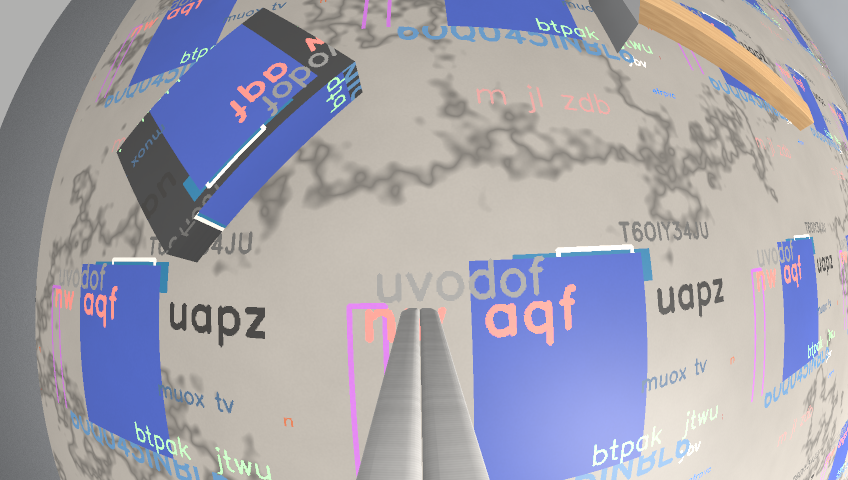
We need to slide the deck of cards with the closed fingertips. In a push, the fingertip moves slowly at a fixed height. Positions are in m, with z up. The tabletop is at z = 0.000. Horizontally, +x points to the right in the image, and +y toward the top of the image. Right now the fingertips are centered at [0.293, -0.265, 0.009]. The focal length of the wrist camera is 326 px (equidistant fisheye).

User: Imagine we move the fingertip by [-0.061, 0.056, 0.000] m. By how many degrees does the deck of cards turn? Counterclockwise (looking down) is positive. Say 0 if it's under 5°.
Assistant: 0

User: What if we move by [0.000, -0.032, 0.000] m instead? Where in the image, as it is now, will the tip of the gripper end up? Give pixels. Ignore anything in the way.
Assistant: [418, 431]
